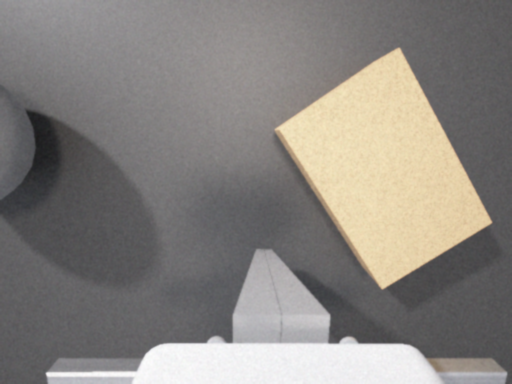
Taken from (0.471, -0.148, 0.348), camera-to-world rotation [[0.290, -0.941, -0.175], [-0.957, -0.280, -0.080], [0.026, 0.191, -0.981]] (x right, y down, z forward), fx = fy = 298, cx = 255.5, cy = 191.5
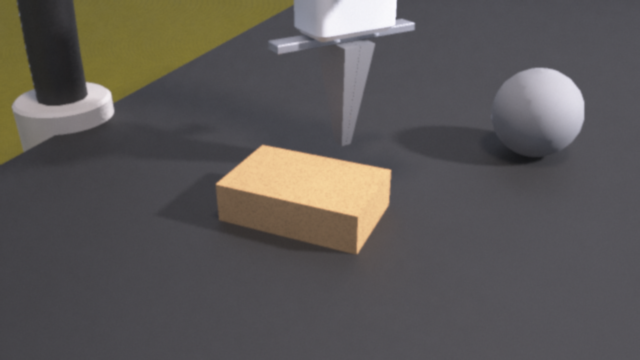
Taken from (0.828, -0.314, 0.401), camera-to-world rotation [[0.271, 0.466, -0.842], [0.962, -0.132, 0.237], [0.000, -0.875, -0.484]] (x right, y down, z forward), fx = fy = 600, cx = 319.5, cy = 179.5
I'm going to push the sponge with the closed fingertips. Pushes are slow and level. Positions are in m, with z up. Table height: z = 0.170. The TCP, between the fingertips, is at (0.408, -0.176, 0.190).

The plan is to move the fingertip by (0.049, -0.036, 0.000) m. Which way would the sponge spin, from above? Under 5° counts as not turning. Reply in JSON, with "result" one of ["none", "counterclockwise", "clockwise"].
{"result": "none"}

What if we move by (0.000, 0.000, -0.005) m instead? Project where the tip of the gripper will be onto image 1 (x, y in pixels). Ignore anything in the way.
(263, 254)

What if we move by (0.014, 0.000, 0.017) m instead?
(273, 246)

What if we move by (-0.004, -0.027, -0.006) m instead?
(303, 271)
